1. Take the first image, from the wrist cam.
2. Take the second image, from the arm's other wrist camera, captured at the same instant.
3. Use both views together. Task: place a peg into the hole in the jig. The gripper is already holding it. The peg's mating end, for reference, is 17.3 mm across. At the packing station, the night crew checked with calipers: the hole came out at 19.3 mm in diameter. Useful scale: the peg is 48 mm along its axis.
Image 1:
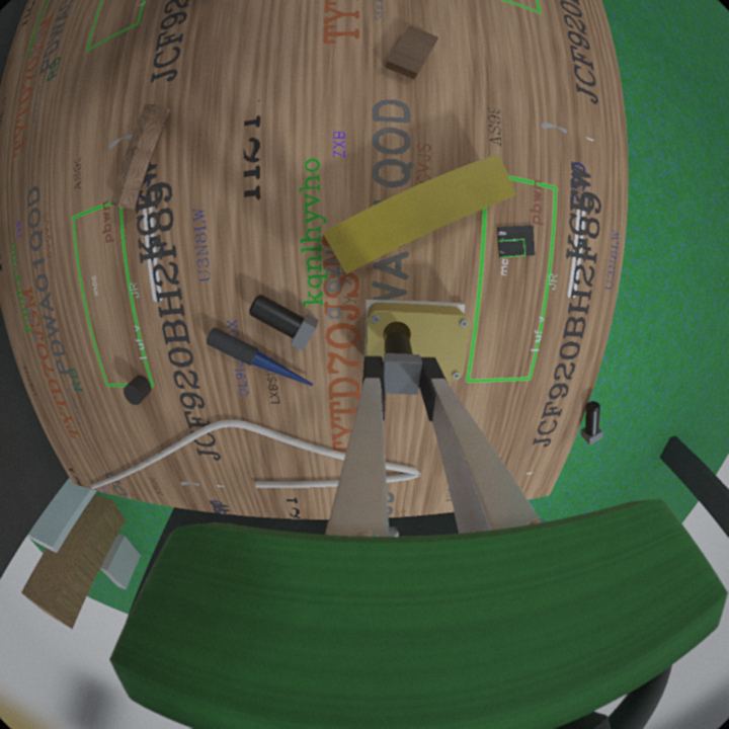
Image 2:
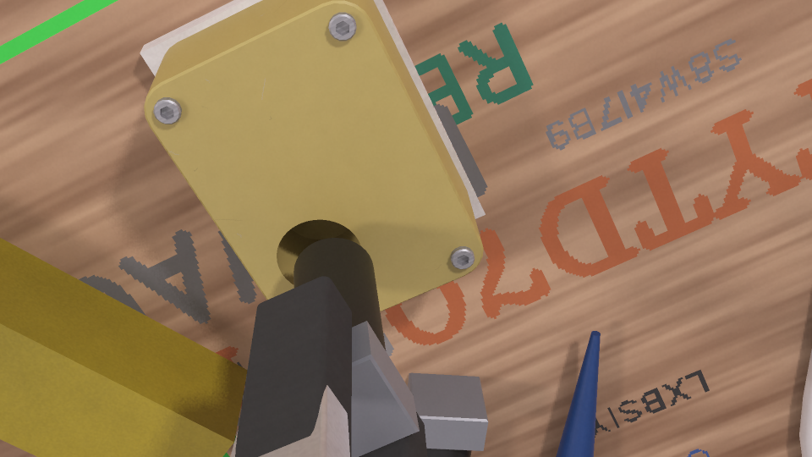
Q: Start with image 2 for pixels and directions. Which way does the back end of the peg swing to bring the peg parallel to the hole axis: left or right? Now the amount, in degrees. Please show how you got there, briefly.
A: Tip at (333, 267)
10 mm back along its center line: (335, 293)
If it were straight, that would be at (334, 293)
The difference has a component of 1.5 px right
At about 4.81 px/mm, that's 1.5 / 4.81 = 0.3 mm
Its back end leans asin(0.3 / 10) = 2° that way, so its tip points left
So: 2° left

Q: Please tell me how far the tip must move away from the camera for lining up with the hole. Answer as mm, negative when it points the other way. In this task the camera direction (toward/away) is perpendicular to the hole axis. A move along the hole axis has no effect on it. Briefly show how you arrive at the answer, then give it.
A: Image 2: tip at (333, 267), hole at (319, 256)
Image 1: tip at (397, 343), hole at (396, 334)
Let g be the gap along the axis, d the offset away from image 2's camera, and s the offset to the right in image 2
s ≈ 3.0 mm
In image 2 it looks 2.2 mm out along the axis: 0.53 g + 0.85 d - 0.01 s = 2.2
In image 1 it looks 5.4 mm out along the axis: 0.34 g - 0.61 d + 0.71 s = 5.4
Solving: g = 6.8 mm, d = -1.6 mm
So: 1.6

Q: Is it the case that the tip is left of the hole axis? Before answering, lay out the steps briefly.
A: Tip at (333, 267), hole at (319, 256)
Gap along the axis ≈ 6.7 mm
Pushed straight in, it lands at (333, 250)
Its miss has a component of 13.5 px right
Scale that way ≈ 4.47 px/mm
Offset = 13.5 / 4.47 = 3.0 mm
So: No
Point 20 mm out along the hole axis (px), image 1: (398, 345)
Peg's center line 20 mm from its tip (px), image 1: (398, 355)
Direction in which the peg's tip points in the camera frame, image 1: [0.04, -0.45, 0.89]
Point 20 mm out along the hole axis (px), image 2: (319, 308)
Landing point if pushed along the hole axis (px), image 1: (396, 339)

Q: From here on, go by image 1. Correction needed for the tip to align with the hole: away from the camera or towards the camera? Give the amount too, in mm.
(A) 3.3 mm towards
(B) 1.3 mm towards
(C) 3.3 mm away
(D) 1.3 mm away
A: A

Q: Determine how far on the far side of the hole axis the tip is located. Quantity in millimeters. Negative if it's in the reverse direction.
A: 3.3
